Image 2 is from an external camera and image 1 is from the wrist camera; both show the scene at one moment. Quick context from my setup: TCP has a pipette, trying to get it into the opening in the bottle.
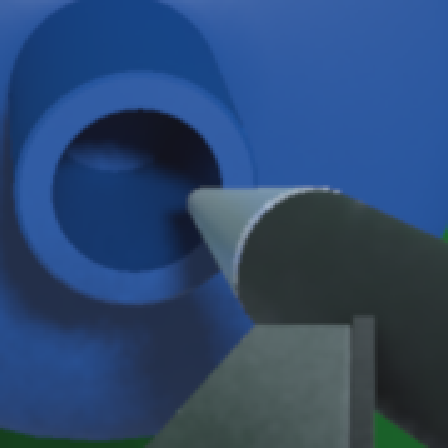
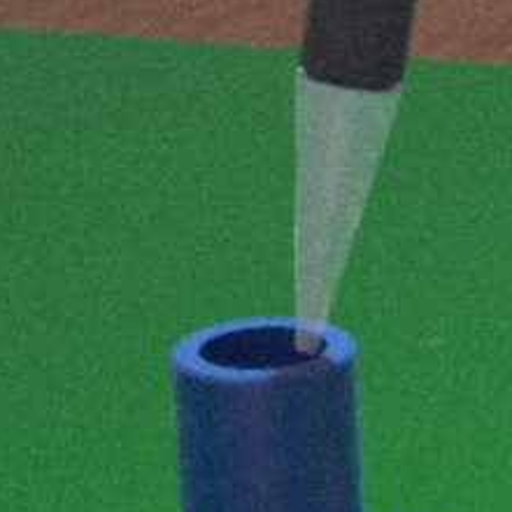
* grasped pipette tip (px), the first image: (200, 203)
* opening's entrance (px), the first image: (137, 190)
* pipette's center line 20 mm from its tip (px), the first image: (278, 247)
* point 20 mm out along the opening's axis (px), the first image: (157, 277)
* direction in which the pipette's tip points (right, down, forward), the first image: [-0.33, -0.08, 0.94]
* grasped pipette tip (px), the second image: (305, 349)
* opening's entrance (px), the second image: (263, 347)
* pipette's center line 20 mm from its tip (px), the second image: (337, 152)
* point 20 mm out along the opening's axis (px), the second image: (252, 153)
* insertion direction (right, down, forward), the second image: [0.02, 0.96, 0.28]
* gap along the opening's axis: 0.4 mm
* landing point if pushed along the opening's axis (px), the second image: (306, 353)
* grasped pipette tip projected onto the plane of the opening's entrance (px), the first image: (200, 201)
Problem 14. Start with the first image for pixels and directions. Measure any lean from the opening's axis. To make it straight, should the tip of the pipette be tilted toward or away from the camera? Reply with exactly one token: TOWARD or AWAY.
TOWARD
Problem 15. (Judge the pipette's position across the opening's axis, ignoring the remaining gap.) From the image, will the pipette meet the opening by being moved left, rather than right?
Yes
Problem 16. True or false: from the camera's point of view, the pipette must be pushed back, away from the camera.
False
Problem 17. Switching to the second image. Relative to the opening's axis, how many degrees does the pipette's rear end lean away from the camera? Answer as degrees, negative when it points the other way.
4
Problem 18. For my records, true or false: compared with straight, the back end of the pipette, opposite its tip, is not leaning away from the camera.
False
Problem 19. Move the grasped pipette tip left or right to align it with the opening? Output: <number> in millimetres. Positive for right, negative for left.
-4.2
